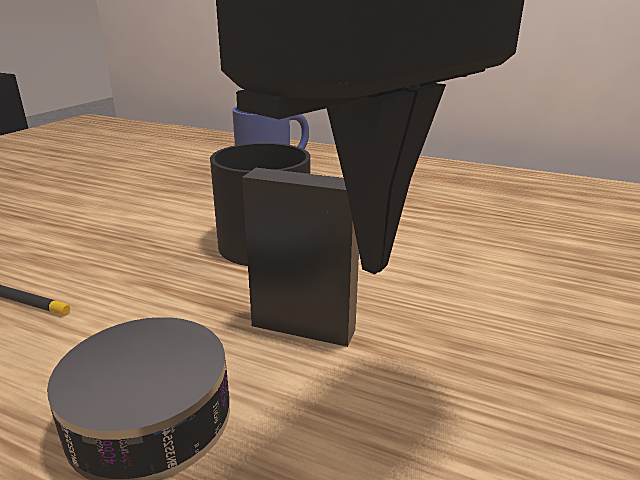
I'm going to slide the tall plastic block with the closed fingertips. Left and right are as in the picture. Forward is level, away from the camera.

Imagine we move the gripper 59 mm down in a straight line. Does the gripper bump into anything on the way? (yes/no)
no
